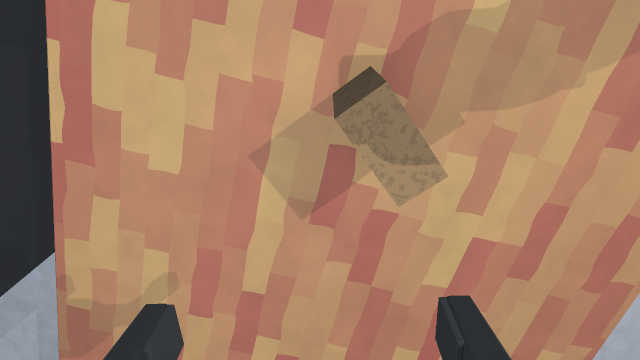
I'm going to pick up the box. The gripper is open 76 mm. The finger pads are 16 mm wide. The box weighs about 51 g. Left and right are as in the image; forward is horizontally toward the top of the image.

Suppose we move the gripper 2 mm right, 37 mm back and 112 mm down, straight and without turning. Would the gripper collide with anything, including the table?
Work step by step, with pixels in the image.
Path of the gripper's tip: [306, 320] to [321, 233]
Height above the table: 208 mm to 96 mm
Nothing is in the way.
Answer: No.

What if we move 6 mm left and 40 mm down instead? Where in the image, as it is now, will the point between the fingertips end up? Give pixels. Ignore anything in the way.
[296, 247]

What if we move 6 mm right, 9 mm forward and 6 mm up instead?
[326, 312]
